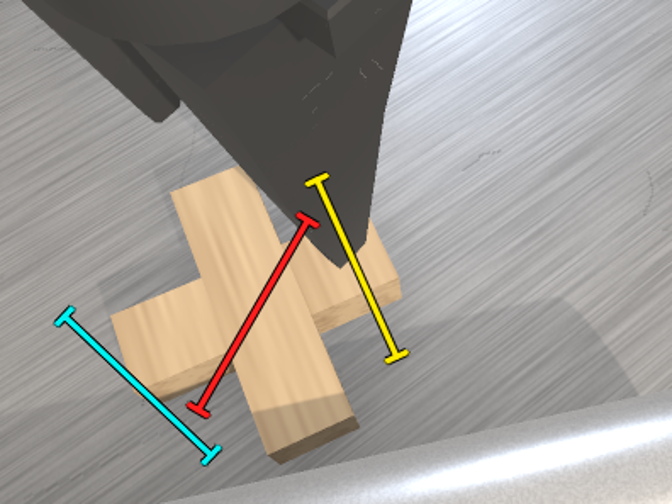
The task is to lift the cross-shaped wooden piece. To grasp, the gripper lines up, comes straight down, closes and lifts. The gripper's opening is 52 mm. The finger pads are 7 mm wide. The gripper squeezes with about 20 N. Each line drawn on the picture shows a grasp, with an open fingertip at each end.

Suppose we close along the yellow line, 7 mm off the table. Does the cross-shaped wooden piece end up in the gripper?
Yes.
